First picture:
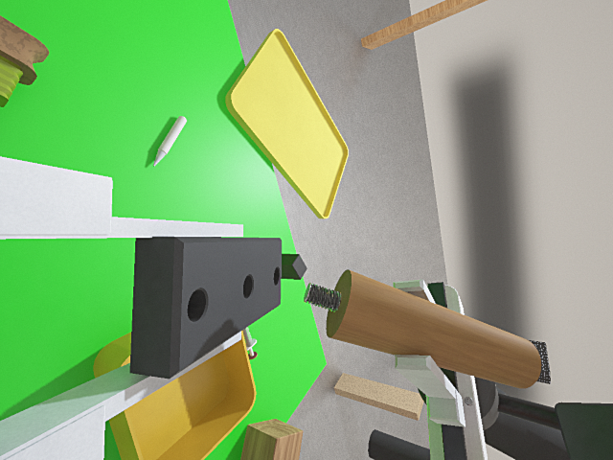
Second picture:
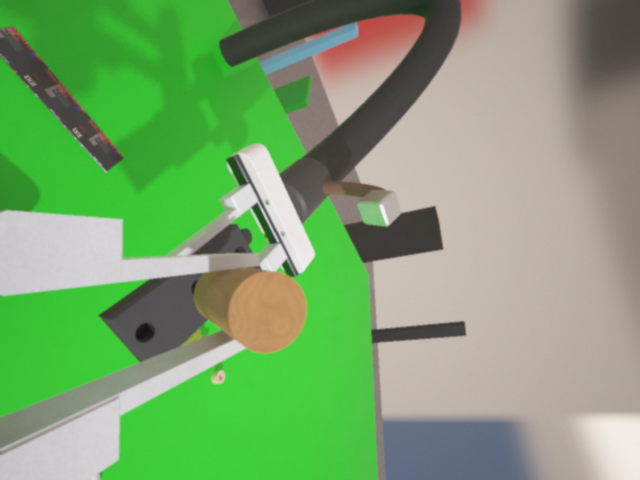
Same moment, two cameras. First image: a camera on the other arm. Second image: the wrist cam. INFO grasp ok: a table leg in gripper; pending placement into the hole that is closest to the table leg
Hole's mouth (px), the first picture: (248, 287)
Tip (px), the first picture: (306, 292)
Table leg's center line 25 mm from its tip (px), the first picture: (356, 308)
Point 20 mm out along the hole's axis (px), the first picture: (287, 289)
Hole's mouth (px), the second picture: (199, 287)
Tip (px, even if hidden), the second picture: (220, 292)
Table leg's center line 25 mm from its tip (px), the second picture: (226, 294)
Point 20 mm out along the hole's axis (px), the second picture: (215, 290)
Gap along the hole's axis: 29 mm
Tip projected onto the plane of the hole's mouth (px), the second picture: (196, 288)
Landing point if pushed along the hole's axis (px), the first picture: (250, 288)

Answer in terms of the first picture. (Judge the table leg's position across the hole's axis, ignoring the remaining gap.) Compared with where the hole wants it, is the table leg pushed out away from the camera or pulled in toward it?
Pushed out

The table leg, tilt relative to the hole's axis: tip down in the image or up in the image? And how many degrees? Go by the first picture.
14.2° up

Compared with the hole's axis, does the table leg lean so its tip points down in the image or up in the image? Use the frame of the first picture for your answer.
Up

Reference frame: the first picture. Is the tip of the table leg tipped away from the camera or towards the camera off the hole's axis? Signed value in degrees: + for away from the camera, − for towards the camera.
-21.9

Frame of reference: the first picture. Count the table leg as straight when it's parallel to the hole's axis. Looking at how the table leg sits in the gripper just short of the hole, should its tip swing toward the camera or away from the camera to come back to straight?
Its tip should swing 21.9° away from the camera.

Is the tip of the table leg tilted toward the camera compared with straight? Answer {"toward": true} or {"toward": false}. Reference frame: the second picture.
{"toward": false}

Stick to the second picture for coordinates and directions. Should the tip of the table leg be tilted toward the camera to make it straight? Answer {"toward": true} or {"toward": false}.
{"toward": true}
